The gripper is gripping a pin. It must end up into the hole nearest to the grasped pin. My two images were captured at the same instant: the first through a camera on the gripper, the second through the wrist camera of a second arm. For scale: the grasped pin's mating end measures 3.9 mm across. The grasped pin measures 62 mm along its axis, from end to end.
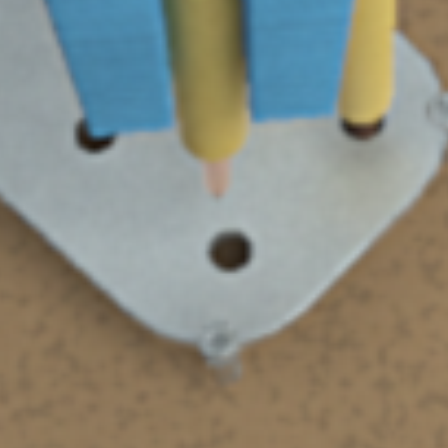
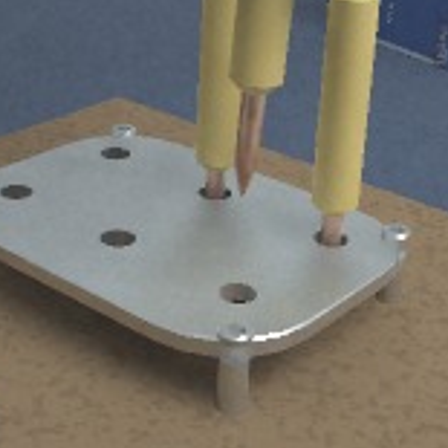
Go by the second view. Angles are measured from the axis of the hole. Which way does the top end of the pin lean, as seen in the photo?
Right

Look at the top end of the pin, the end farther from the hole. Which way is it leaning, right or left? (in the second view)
Right

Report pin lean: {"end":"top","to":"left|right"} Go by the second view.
{"end":"top","to":"right"}
